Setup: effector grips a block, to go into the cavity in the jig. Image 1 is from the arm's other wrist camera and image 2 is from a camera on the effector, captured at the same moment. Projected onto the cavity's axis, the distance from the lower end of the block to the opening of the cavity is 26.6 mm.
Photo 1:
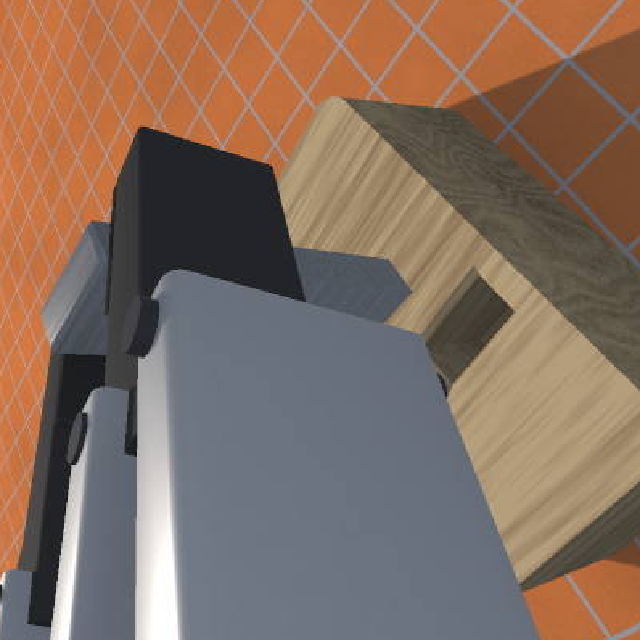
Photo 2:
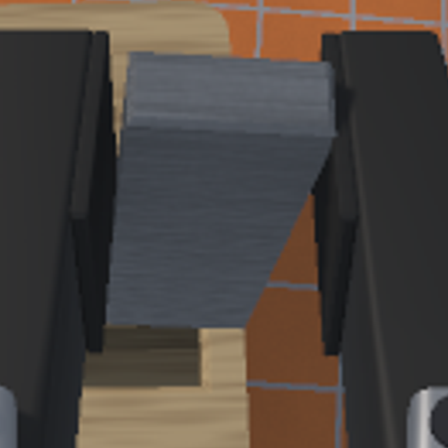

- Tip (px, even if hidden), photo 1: (370, 312)
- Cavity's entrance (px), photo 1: (461, 331)
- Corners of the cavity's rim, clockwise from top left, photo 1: (474, 275), (510, 312), (448, 385), (417, 348)
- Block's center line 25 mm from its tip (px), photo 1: (253, 302)
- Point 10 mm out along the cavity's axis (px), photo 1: (425, 335)
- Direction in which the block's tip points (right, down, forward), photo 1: [0.85, 0.11, 0.52]
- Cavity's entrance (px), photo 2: (133, 355)
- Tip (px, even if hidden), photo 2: (174, 301)
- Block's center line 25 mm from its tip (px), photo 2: (194, 227)
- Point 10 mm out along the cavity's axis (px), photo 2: (131, 341)
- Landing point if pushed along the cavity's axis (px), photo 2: (173, 343)
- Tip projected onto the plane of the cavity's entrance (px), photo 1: (473, 302)

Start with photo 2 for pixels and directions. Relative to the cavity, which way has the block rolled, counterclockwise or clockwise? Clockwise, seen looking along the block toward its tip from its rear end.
Clockwise

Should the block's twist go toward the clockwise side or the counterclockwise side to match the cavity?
counterclockwise

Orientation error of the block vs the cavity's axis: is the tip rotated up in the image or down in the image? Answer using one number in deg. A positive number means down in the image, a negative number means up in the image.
5

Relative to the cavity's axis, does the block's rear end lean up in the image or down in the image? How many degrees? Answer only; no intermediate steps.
5° up

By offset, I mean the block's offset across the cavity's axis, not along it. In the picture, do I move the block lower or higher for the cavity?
Move it lower in the picture.

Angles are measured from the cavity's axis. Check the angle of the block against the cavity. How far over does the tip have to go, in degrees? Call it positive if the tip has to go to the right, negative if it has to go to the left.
+5°
